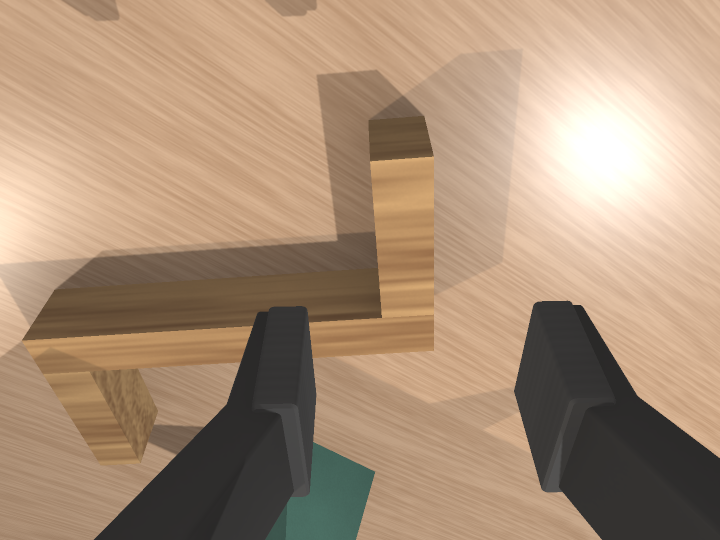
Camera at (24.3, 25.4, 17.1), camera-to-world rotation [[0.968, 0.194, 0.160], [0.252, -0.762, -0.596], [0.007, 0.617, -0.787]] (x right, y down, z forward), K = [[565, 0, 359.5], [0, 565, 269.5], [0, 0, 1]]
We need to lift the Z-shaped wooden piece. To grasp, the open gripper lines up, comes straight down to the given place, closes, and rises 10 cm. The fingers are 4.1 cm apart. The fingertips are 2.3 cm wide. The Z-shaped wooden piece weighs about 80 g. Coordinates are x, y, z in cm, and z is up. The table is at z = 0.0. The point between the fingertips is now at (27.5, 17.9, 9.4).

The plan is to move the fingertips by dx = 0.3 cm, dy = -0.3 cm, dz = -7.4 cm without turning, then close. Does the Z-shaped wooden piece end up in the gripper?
Yes.
